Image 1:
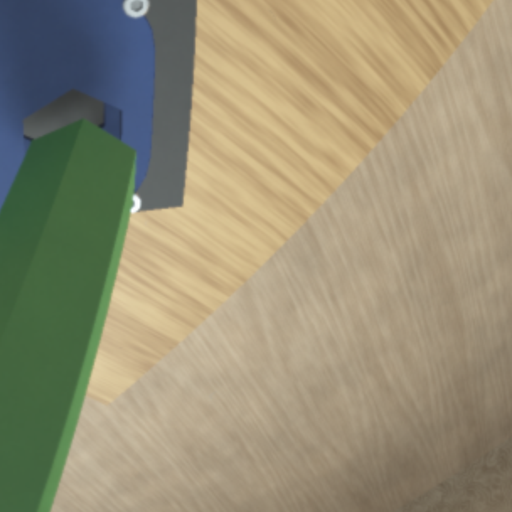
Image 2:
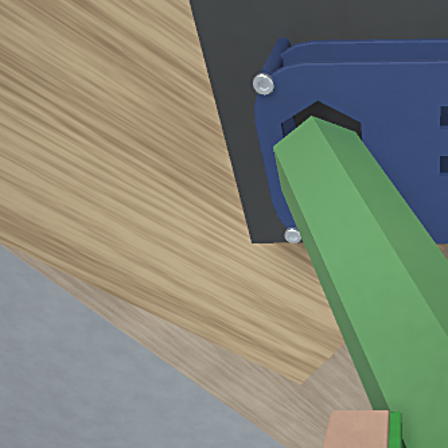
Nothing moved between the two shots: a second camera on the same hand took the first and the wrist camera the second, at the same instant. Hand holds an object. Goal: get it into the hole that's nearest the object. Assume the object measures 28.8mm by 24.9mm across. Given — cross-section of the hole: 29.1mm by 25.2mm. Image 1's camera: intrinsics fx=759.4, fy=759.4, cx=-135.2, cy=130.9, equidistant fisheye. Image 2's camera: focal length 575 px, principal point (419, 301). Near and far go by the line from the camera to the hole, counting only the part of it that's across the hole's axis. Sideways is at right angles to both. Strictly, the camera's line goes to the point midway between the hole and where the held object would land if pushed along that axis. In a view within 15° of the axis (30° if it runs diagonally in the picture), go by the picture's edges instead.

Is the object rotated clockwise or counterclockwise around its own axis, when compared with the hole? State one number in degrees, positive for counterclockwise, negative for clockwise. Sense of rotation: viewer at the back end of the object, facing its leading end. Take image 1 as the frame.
0

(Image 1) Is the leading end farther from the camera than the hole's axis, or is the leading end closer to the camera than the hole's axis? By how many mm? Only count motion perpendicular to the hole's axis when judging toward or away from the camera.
0.9 mm farther

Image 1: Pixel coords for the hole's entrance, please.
(73, 140)

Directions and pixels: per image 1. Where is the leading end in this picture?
(83, 171)

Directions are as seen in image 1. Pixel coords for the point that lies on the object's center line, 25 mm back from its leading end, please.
(62, 235)

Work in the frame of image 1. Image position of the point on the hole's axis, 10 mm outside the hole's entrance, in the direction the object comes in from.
(81, 161)

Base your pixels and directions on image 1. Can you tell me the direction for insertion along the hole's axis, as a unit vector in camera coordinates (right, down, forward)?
[0.05, -0.48, 0.88]

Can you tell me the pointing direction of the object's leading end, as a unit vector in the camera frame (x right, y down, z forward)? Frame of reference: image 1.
[0.40, -0.50, 0.77]

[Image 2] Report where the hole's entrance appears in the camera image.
(323, 144)

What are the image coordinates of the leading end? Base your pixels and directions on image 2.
(318, 161)

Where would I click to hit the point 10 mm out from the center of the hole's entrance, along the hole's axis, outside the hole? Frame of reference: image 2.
(319, 159)

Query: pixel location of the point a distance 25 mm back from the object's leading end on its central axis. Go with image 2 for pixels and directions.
(340, 200)

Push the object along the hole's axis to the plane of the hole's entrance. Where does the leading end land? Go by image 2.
(323, 141)

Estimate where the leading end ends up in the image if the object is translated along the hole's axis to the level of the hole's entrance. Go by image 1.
(73, 144)

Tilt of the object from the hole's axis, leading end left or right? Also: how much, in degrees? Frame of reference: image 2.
19 degrees left

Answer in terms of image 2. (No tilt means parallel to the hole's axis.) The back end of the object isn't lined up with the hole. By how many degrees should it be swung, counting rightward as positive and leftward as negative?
-19°
